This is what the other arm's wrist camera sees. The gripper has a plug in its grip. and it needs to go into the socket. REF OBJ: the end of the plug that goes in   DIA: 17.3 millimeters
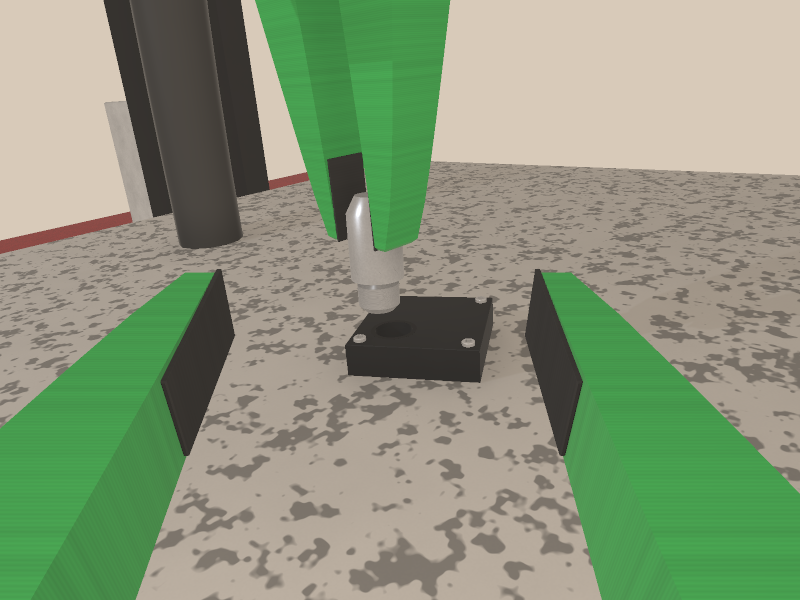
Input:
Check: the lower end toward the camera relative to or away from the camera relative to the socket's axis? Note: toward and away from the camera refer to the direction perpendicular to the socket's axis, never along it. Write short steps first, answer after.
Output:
Lower end at (379, 308), socket at (393, 329)
Gap along the axis ≈ 21.0 mm
Pushed straight in, it lands at (383, 353)
Its miss has a component of 22.9 px toward the camera
Scale that way ≈ 0.94 px/mm
Offset = 22.9 / 0.94 = 24.4 mm
Answer: toward
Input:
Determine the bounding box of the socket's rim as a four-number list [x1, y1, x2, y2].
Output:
[375, 321, 412, 337]
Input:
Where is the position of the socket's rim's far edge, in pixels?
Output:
(392, 322)
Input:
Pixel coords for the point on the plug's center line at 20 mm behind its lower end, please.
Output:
(376, 262)
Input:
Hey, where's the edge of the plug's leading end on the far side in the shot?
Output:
(379, 303)
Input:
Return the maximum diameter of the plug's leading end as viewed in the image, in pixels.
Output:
29 px
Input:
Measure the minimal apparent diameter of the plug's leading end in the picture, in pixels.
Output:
10 px
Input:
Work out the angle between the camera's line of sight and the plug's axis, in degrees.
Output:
70°
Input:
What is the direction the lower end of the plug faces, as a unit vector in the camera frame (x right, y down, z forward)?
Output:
[0.05, 0.94, 0.33]
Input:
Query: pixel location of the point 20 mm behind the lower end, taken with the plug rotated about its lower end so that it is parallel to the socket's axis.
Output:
(375, 263)
